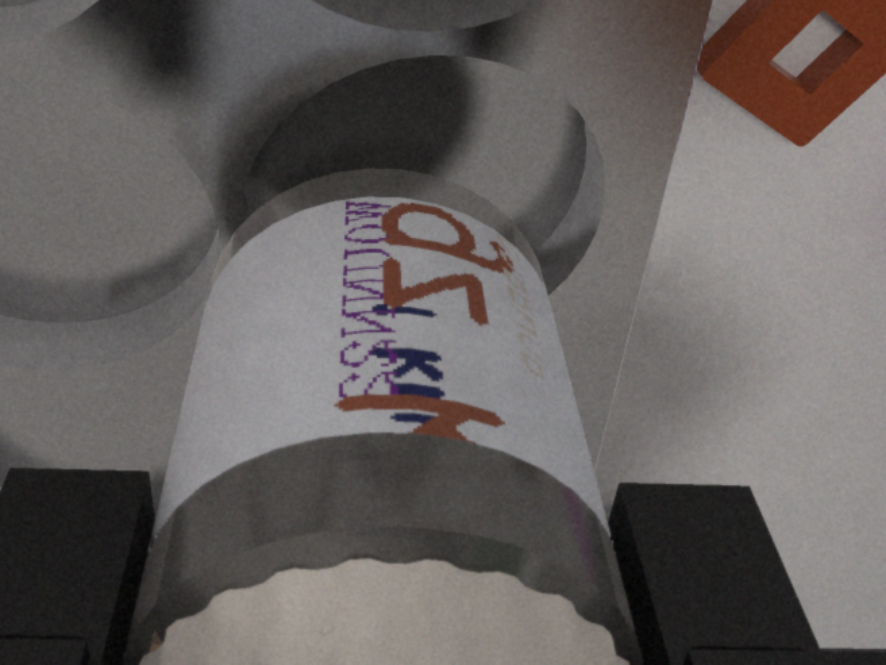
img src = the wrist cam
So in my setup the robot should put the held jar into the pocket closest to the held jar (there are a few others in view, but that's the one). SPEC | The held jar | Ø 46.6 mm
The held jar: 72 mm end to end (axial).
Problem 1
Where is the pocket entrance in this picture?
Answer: [425, 219]
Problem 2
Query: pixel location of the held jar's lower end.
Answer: [378, 306]
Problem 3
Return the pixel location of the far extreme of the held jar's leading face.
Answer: [398, 415]
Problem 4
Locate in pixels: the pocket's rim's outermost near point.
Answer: [402, 59]
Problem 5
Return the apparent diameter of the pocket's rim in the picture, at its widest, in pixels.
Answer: 367 px
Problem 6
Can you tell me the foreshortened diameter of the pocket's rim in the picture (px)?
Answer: 285 px
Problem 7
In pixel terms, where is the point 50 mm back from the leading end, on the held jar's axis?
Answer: [382, 620]
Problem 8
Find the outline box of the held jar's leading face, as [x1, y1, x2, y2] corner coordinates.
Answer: [225, 175, 528, 416]
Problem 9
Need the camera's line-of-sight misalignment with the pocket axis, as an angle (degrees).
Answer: 39 degrees
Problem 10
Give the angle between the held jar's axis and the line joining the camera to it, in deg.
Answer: 37 degrees
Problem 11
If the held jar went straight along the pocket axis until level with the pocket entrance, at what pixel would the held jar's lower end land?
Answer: [370, 252]
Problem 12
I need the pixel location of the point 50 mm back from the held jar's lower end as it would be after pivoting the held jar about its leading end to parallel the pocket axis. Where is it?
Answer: [424, 648]
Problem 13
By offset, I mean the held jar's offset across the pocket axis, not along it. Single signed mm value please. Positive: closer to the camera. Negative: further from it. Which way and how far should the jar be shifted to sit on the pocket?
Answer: 4.5
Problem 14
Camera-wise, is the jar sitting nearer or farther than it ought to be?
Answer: farther
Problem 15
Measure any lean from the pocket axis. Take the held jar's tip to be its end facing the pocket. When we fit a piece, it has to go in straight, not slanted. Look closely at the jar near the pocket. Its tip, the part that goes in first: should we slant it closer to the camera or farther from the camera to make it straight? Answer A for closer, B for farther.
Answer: A
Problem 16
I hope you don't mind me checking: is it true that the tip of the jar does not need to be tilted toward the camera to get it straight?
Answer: No
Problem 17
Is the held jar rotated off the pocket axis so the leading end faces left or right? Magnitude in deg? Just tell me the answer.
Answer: right, 4 degrees
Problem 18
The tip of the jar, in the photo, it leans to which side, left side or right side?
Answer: right
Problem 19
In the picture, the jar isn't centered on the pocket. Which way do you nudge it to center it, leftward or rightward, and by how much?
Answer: Rightward, 8.9 mm
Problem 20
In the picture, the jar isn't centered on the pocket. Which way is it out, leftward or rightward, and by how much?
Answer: Leftward, 8.9 mm
